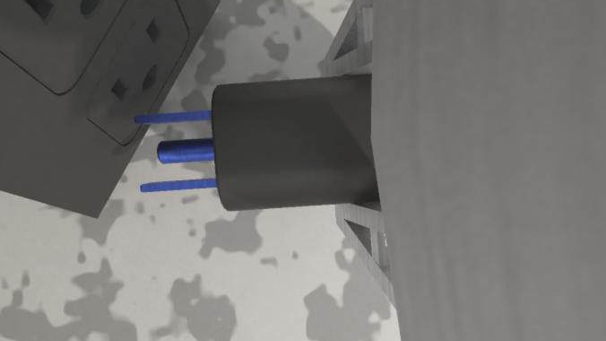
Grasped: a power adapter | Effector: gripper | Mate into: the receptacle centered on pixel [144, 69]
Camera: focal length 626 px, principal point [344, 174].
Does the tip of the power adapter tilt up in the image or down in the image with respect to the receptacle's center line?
down

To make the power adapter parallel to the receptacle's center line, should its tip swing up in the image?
yes

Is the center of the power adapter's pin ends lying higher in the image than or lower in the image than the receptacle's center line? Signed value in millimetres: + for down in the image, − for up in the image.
14.1

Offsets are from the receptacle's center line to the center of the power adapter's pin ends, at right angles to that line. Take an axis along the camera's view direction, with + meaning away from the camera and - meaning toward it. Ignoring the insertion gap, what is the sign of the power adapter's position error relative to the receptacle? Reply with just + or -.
+

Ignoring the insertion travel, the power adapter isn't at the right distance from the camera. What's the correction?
Bring it closer to the camera.

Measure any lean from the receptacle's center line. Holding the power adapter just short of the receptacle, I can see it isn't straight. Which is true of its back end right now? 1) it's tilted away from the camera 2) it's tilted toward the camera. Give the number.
2

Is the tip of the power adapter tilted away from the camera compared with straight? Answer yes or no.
yes

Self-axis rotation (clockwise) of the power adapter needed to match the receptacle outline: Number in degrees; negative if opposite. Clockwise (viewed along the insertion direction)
13.5

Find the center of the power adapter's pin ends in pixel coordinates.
[150, 153]

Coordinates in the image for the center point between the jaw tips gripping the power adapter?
[341, 140]

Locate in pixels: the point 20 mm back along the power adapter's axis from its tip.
[251, 146]

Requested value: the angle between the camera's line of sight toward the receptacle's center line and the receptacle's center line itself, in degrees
70.6

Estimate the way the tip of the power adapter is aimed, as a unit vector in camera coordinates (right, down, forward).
[-1.00, 0.07, 0.01]

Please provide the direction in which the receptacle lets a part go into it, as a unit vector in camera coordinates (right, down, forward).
[-0.90, -0.44, -0.01]

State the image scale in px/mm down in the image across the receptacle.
5.1

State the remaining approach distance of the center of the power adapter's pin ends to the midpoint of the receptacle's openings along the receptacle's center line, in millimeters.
7.9 mm

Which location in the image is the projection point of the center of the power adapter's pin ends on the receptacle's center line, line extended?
[180, 87]

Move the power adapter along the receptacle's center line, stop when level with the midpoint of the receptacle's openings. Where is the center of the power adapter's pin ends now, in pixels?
[114, 135]
